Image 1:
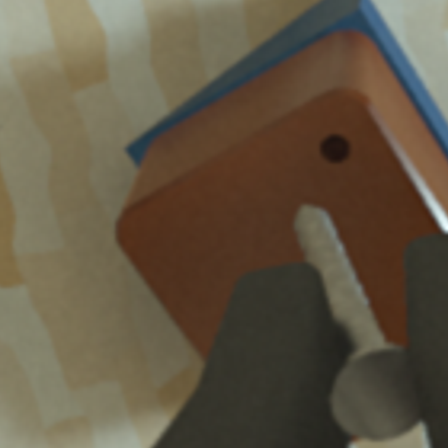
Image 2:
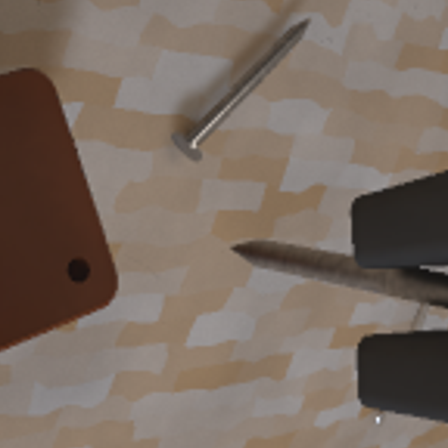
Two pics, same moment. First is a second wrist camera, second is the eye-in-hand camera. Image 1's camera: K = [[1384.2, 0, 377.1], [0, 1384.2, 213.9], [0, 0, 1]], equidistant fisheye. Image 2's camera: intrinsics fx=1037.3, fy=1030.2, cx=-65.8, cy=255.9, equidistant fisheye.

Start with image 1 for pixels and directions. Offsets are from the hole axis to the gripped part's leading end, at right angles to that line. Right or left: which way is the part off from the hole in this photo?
It's off to the left.
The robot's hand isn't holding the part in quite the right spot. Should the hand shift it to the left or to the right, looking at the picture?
It should shift it to the right.
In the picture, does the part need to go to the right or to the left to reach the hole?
It needs to go to the right.
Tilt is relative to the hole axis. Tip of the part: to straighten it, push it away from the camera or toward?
Toward
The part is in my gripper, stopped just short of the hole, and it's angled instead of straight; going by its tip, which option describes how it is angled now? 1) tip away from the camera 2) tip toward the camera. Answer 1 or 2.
1
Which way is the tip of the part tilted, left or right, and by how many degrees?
Left, 11 degrees
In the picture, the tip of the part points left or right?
left
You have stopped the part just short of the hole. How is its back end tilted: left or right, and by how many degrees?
Right, 11°
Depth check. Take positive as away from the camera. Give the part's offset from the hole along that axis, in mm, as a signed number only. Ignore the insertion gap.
-5.8
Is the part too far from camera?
No
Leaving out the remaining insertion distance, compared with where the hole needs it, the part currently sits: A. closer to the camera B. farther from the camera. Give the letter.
A
